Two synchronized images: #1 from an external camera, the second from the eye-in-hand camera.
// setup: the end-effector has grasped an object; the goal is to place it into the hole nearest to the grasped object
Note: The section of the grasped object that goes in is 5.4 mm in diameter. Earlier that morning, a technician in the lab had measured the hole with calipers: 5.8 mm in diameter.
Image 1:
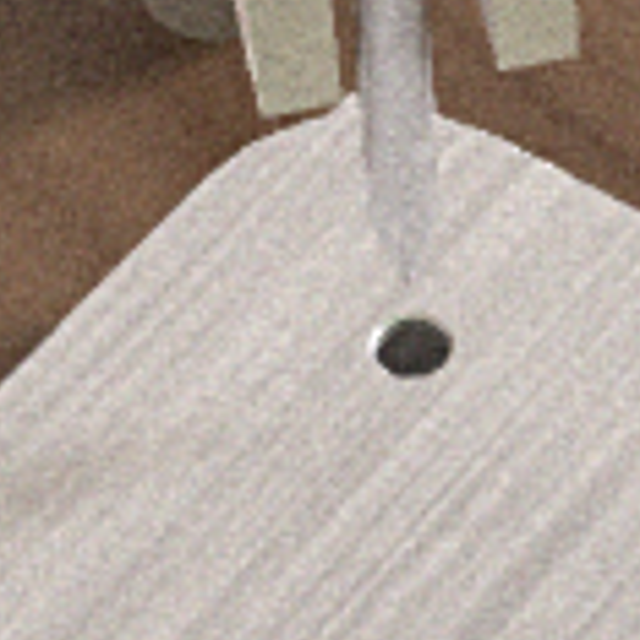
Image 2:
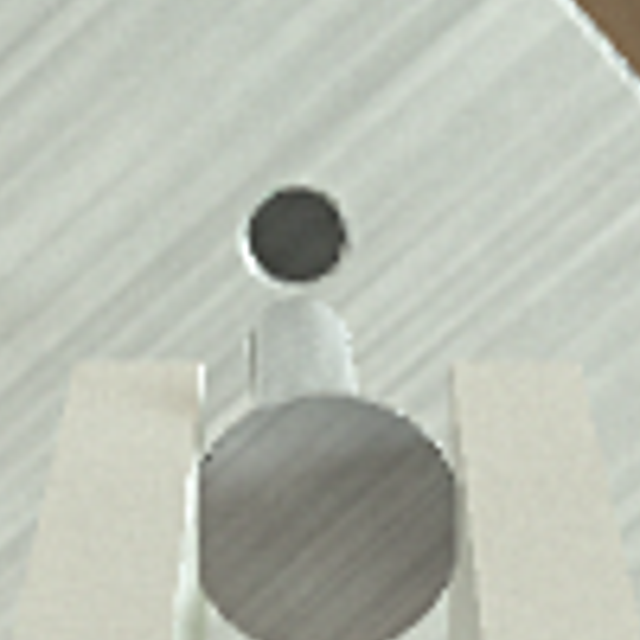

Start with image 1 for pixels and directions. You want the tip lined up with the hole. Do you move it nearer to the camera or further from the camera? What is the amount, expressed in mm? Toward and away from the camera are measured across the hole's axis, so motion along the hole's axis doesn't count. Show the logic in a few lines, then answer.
Image 1: tip at (405, 280), hole at (411, 345)
Image 2: tip at (292, 310), hole at (295, 238)
Let g be the gap along the axis, d the offset away from image 1's camera, and s the offset to the right in image 1
s ≈ 0.1 mm
In image 1 it looks 4.9 mm out along the axis: 0.62 g + 0.78 d = 4.9
In image 2 it looks 4.0 mm out along the axis: 0.21 g - 0.98 d + 0.05 s = 4.0
Solving: g = 10.3 mm, d = -1.9 mm
Answer: further, 1.9 mm
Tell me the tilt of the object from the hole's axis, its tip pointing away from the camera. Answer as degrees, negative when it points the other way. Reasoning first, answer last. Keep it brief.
Tip at (405, 280)
20 mm back along its center line: (396, 106)
If it were straight, that would be at (384, 108)
The difference has a component of 0.9 px further from the camera
At about 10.33 px/mm, that's 0.9 / 10.33 = 0.1 mm
Its back end leans asin(0.1 / 20) = 0° that way
Answer: 0
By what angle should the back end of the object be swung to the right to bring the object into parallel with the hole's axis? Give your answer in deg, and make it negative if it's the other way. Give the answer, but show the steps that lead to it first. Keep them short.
Tip at (405, 280)
20 mm back along its center line: (396, 106)
If it were straight, that would be at (384, 108)
The difference has a component of 12.6 px to the right
At about 13.83 px/mm, that's 12.6 / 13.83 = 0.9 mm
Its back end leans asin(0.9 / 20) = 3° that way, so its tip points to the left
Answer: -3
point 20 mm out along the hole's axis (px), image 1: (391, 179)
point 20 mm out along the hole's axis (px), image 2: (291, 319)
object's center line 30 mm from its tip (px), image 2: (315, 463)
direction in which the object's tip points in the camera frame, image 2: [-0.05, -0.30, 0.95]
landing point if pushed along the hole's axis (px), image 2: (294, 270)
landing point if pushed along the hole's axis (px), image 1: (415, 364)
